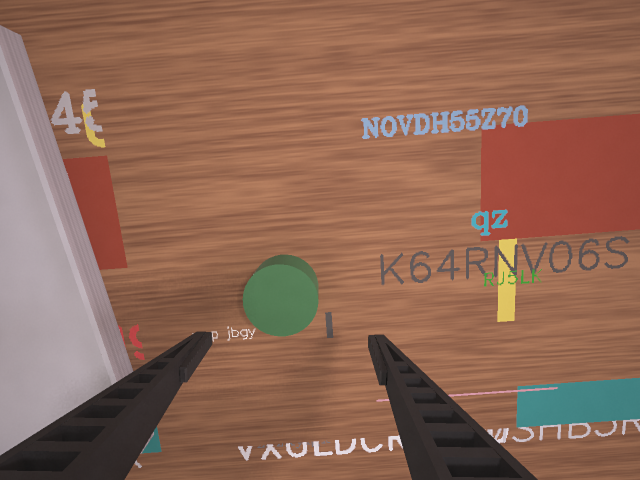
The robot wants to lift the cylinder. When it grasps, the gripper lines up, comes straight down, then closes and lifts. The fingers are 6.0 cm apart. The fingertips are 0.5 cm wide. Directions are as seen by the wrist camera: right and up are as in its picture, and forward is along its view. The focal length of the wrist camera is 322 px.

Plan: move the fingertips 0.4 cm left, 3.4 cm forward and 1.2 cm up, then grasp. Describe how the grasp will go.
It's held firmly, and lifts cleanly.

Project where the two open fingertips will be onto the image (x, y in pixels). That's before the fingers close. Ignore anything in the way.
[228, 291] and [350, 293]
